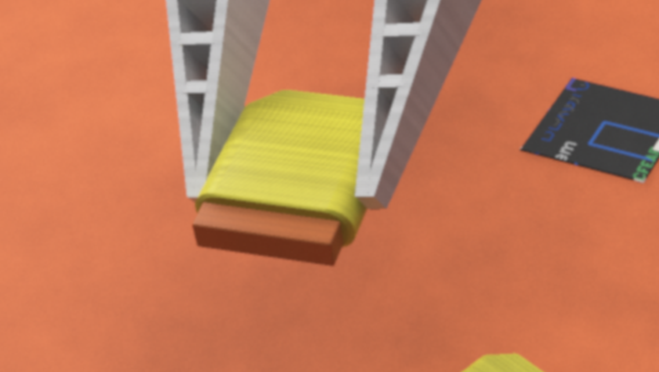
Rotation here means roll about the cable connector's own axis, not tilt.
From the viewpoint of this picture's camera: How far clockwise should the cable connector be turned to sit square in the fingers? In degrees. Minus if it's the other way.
-10
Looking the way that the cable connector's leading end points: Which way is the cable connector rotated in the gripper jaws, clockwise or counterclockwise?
Counterclockwise
